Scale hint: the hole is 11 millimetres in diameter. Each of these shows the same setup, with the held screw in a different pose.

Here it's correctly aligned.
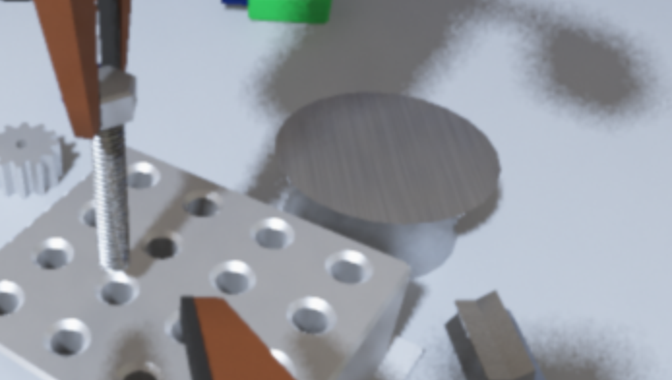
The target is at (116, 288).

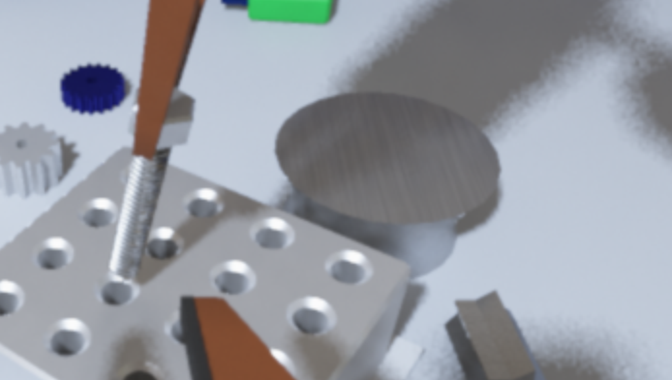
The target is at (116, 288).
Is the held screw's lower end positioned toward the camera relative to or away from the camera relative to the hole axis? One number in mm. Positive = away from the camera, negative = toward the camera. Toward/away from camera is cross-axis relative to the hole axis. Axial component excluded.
-1.4
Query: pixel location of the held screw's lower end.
(123, 270)

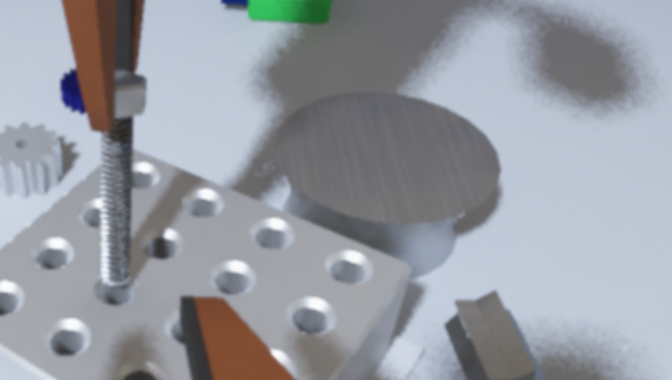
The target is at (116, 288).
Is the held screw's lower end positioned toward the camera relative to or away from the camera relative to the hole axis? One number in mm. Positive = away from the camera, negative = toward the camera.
1.6
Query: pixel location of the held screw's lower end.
(114, 278)

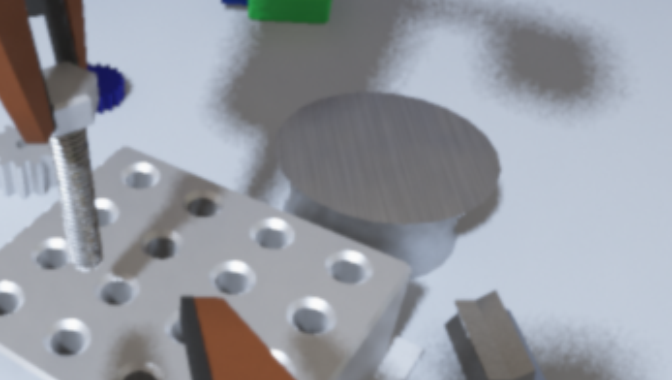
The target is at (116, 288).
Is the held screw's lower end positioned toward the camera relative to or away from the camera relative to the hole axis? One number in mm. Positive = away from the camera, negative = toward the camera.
-9.1
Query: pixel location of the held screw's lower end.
(87, 259)

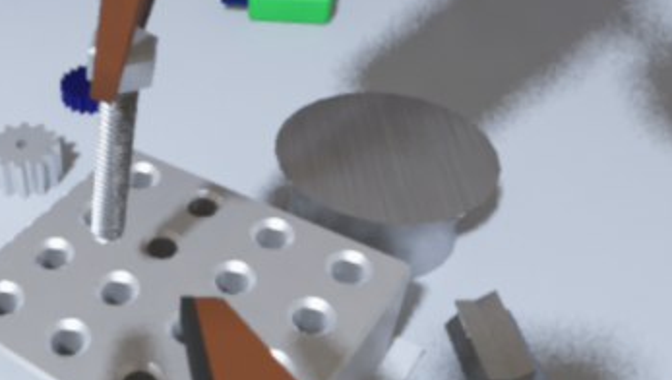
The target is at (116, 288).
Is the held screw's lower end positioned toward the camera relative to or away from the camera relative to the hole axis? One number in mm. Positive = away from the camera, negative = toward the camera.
-4.1
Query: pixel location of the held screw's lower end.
(107, 231)

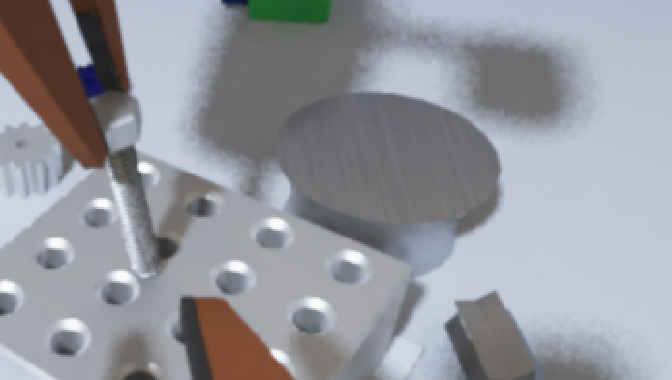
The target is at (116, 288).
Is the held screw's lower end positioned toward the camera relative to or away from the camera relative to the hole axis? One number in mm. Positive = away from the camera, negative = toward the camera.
7.4
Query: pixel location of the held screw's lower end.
(146, 266)

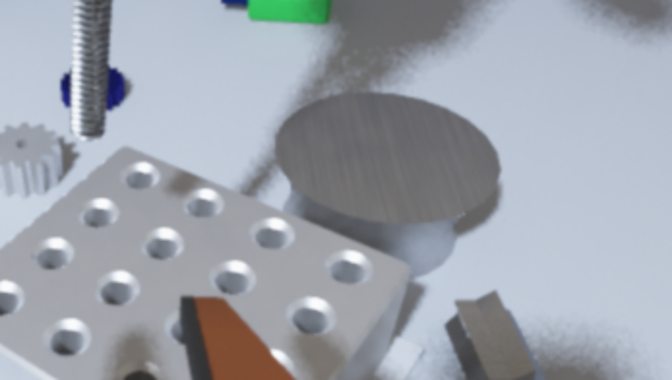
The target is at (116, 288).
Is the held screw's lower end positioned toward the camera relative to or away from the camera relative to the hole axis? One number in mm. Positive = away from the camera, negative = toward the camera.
1.9
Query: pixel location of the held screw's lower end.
(87, 132)

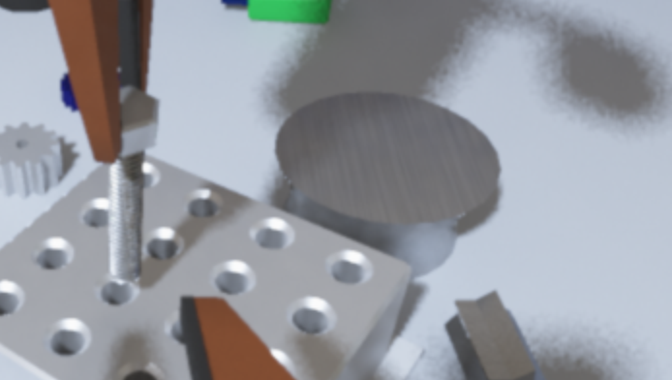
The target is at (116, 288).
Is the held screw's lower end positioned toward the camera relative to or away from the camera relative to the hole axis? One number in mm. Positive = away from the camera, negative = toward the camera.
-4.8
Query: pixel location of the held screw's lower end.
(125, 272)
